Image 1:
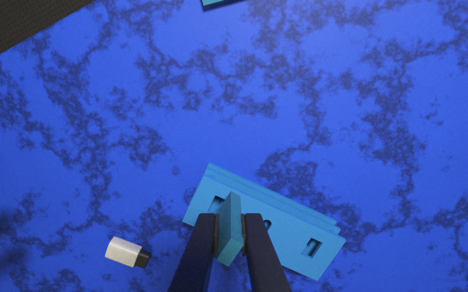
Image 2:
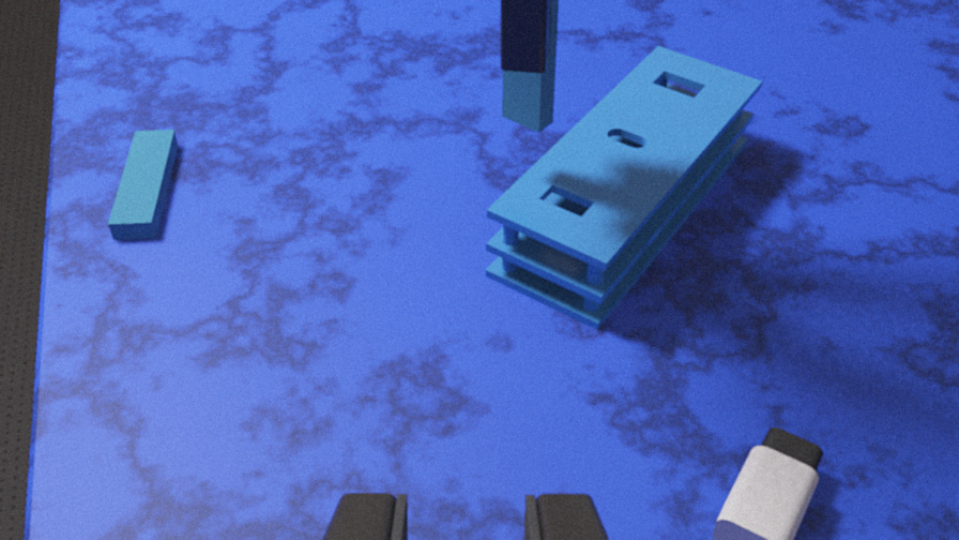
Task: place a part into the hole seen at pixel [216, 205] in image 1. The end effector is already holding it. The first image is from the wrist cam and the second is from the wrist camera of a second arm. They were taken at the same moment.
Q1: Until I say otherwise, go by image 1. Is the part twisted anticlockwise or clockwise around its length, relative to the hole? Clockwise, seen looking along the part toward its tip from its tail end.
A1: clockwise

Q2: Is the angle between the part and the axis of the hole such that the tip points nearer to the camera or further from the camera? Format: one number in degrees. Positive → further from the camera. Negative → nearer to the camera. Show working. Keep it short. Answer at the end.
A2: If it were straight, the part would be seen about 29° from end-on
It's seen about 27° from end-on
Its tail end leans 29 - 27 = 2° nearer to the camera, so its tip points further from the camera
So: 2

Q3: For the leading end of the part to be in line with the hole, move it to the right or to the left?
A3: left

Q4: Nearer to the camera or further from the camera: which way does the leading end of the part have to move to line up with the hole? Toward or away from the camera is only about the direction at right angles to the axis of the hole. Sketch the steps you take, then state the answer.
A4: Image 1: tip at [229, 202], hole at [216, 205]
Image 2: tip at [527, 119], hole at [566, 200]
Let g be the gap along the axis, d the offset away from image 1's camera, and s the offset to the right in image 1
s ≈ 8.6 mm
In image 1 it looks -4.3 mm out along the axis: 0.5 g + 0.87 d - 0.03 s = -4.3
In image 2 it looks 23.1 mm out along the axis: 0.77 g - 0.14 d + 0.62 s = 23.1
Solving: g = 20.1 mm, d = -16.2 mm
So: further

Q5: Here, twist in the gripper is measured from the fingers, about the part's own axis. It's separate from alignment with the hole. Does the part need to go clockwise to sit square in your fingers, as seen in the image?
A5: No
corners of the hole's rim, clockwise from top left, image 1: [215, 195], [225, 199], [217, 216], [206, 211]
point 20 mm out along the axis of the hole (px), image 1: [212, 220]
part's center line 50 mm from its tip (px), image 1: [229, 250]
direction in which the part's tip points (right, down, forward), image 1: [-0.01, -0.28, 0.96]
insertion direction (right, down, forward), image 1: [0.06, -0.30, 0.95]
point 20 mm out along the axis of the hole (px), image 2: [571, 147]
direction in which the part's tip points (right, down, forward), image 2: [0.01, 0.77, 0.64]
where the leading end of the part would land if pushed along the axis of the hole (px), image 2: [524, 172]
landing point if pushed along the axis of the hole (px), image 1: [232, 188]

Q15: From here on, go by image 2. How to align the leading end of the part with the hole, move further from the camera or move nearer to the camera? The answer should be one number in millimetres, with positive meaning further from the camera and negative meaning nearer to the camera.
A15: -12.3

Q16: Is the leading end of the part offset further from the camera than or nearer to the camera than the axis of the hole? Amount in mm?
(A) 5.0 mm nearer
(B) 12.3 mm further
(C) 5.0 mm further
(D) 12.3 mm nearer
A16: B

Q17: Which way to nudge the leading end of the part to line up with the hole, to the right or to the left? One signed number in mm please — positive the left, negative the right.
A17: -13.6
